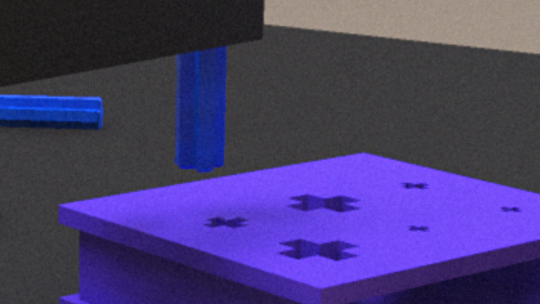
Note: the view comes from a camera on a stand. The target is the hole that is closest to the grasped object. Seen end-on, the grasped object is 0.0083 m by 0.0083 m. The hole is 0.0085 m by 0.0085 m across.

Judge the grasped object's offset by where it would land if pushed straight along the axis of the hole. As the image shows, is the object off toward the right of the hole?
No

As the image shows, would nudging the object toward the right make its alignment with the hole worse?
No

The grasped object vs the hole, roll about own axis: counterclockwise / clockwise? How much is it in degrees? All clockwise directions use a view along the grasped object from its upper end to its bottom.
Clockwise, 25°

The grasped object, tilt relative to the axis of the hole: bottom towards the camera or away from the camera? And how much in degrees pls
Away, 4°

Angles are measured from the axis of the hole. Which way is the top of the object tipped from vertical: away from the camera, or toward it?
toward

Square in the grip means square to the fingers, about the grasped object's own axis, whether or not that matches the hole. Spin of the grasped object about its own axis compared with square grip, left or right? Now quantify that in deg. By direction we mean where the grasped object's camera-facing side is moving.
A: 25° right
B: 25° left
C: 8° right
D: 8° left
B

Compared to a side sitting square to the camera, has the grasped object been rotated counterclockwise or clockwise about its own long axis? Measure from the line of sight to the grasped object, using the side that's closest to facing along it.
Counterclockwise

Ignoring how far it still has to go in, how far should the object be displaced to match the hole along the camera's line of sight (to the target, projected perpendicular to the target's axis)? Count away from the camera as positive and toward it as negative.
-5.2 mm

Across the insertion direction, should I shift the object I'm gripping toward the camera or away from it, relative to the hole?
I should shift it toward the camera.

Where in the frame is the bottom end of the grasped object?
(199, 166)

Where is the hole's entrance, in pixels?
(224, 221)

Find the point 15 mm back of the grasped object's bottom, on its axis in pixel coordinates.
(200, 83)

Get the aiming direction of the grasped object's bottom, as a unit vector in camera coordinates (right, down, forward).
[-0.01, 0.93, 0.36]

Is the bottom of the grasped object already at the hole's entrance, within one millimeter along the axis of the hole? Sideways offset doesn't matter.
No

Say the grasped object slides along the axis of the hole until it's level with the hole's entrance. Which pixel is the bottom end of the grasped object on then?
(198, 214)
